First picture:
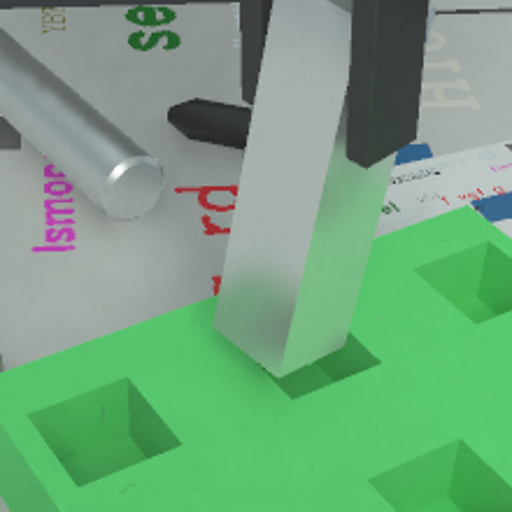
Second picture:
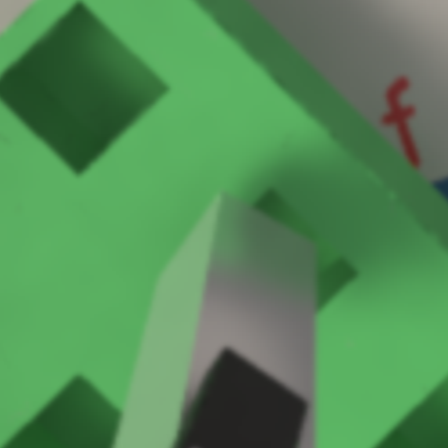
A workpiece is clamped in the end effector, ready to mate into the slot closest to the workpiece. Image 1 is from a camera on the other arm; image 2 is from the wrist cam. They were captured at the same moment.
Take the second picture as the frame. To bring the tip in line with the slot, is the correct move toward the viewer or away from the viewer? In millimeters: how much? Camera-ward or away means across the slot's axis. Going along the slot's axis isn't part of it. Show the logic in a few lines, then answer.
The second picture: tip at (237, 258), slot at (270, 274)
The first picture: tip at (277, 339), slot at (306, 350)
Let g be the gap along the axis, d the offset away from the second picture's camera, and s the offset to the right in the second picture
s ≈ -6.1 mm
In the second picture it looks -1.3 mm out along the axis: 0.42 g + 0.9 d + 0.03 s = -1.3
In the first picture it looks 1.6 mm out along the axis: 0.76 g - 0.25 d + 0.6 s = 1.6
Solving: g = 5.6 mm, d = -3.9 mm
So: away, 3.9 mm

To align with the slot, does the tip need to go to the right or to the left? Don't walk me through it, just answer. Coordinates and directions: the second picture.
right

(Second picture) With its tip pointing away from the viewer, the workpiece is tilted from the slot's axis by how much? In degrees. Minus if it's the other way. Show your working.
If it were straight, the workpiece would be seen about 25° from end-on
It's seen about 30° from end-on
Its rear end leans 30 - 25 = 5° away from the viewer, so its tip points toward the viewer
So: -5

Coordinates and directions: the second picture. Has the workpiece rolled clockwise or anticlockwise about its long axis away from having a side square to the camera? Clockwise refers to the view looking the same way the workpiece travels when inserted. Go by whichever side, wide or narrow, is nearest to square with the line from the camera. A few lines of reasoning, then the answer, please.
Across its tip, its midline runs from (194, 233) to (280, 282)
Square to the camera, that would run from (186, 254) to (289, 262)
So it's rolled about 27° clockwise
So: clockwise

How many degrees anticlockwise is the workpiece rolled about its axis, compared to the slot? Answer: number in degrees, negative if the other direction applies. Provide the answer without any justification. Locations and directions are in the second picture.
11

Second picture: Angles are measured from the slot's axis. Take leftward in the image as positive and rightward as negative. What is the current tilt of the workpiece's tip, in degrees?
6°

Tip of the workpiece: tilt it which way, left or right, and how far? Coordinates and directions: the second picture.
6° to the right
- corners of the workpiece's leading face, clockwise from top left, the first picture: (217, 330), (278, 303), (338, 348), (277, 378)
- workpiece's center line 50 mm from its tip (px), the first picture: (329, 114)
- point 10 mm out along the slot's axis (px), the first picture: (310, 311)
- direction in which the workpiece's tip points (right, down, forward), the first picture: [-0.15, 0.76, 0.63]
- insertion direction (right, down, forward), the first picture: [-0.02, 0.74, 0.67]
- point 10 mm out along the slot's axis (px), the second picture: (263, 300)
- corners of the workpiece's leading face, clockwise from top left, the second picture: (223, 192), (309, 242), (251, 322), (165, 274)
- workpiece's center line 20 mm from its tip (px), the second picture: (228, 329)
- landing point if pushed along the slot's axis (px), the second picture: (242, 244)
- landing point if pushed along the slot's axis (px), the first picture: (276, 360)

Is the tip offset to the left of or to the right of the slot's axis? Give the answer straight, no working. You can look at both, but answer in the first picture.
left

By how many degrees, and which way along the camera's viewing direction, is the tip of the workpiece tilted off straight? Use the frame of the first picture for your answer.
3° toward the camera

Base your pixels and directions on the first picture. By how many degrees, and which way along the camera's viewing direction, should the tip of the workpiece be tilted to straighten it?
3° away from the camera
